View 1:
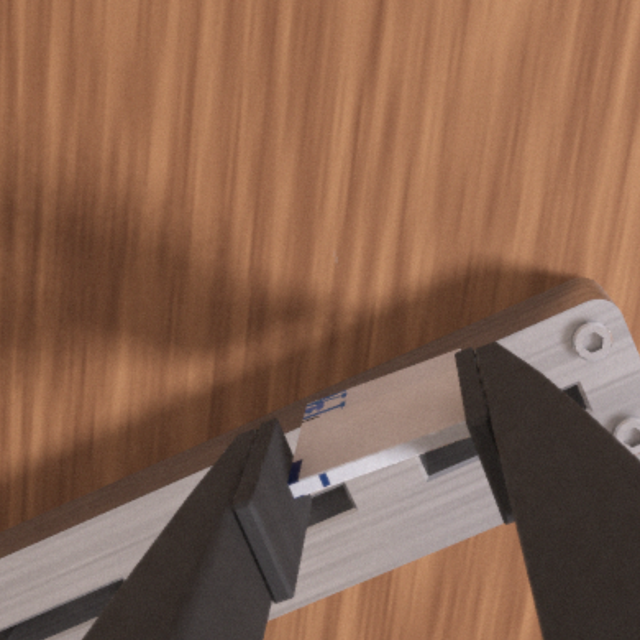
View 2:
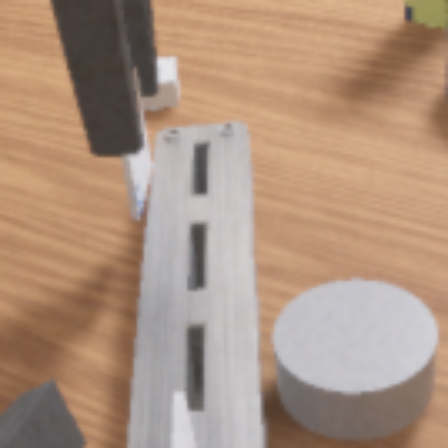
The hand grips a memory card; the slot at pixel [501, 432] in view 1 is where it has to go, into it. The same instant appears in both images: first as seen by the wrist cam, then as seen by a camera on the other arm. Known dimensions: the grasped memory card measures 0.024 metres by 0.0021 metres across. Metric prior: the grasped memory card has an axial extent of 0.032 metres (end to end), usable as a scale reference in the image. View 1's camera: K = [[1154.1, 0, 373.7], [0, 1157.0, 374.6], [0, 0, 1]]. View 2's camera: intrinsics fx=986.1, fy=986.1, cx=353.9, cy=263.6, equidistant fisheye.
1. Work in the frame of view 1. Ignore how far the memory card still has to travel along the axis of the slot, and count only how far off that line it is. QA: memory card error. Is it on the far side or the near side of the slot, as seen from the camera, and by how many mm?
Near side, 10.5 mm
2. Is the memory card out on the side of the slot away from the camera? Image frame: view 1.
No
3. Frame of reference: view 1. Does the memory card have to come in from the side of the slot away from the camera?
No
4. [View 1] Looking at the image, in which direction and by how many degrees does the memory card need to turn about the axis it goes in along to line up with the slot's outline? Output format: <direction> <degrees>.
counterclockwise 4
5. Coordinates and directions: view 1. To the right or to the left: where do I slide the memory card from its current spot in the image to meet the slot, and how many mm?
To the right, 16.3 mm
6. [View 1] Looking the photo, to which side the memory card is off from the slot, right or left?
Left
